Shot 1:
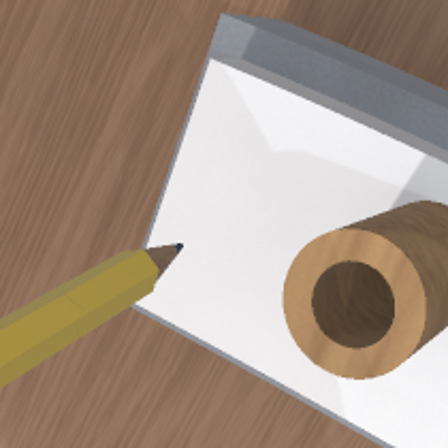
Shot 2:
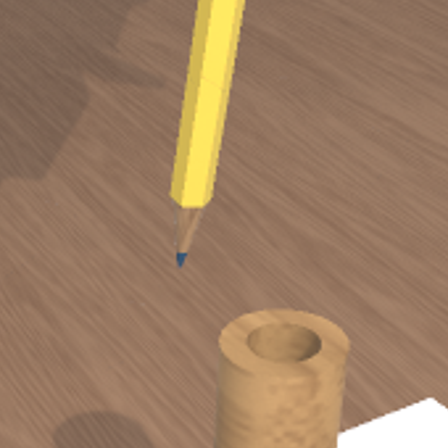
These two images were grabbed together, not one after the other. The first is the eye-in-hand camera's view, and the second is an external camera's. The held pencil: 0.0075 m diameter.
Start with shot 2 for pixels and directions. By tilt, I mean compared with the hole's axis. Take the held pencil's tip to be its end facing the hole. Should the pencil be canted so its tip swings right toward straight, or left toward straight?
Right
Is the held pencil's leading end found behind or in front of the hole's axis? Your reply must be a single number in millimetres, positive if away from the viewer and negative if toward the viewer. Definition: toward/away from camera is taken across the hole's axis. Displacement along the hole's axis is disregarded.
-12.1
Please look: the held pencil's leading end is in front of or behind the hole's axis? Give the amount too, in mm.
12.1 mm in front
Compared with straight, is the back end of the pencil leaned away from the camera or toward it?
Toward the camera
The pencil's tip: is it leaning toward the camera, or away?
away
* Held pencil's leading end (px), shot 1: x=181, y=245
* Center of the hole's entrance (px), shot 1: x=352, y=304
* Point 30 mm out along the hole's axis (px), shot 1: x=289, y=340
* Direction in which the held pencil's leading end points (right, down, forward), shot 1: [0.56, -0.38, 0.74]
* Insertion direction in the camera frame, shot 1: [0.57, -0.26, 0.78]
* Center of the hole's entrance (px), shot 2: x=283, y=342
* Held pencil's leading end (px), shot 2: x=179, y=266
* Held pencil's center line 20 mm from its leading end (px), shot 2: x=194, y=172
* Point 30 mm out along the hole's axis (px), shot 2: x=295, y=207
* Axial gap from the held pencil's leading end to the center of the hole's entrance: 23.2 mm
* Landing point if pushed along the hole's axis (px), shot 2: x=176, y=370
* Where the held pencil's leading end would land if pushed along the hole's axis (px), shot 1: x=240, y=227
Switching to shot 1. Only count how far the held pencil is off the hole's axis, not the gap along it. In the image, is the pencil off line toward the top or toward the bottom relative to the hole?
Toward the top
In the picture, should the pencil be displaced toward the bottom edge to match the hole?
Yes
